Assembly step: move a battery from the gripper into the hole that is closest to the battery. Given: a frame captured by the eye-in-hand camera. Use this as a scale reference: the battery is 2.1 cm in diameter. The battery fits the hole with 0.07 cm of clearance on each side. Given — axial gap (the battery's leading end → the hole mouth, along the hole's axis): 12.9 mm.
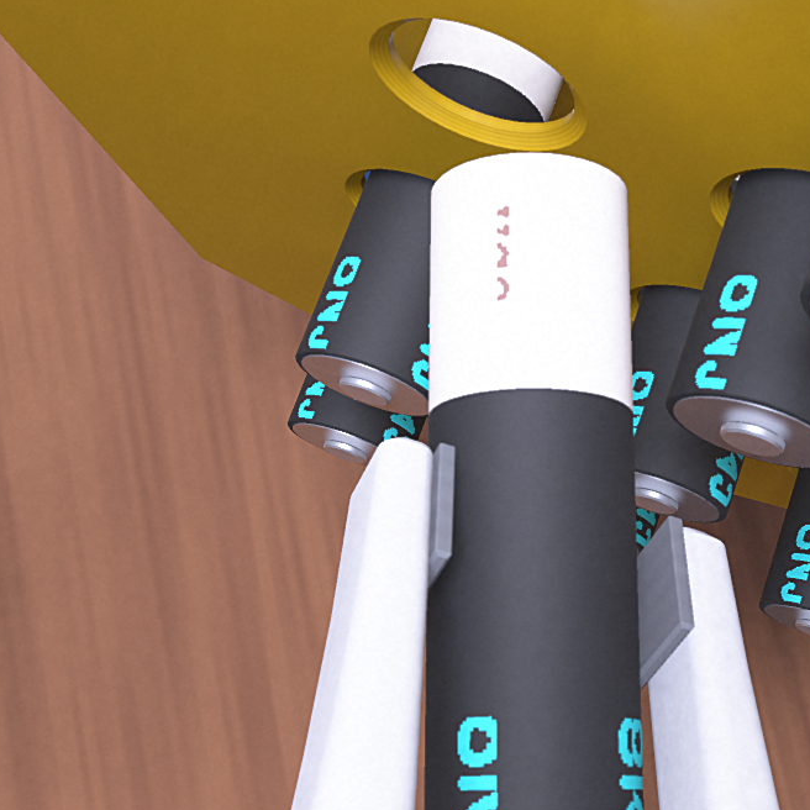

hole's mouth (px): (477, 88)
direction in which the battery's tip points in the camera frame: [-0.01, -0.96, 0.27]
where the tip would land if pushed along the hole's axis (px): (567, 91)
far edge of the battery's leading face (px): (513, 230)
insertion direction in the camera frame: [0.32, -0.91, 0.28]
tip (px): (529, 193)
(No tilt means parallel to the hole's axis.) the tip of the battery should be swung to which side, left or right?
right
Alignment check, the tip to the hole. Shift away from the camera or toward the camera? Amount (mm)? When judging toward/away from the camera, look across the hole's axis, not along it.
away, 7.4 mm
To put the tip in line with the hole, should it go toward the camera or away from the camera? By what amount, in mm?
away, 7.4 mm
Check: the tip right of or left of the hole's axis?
right
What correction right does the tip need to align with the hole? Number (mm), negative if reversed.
-9.4
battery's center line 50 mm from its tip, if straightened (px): (364, 636)
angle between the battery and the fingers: 31.7°
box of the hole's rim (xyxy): [384, 29, 570, 142]
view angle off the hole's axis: 63.5°
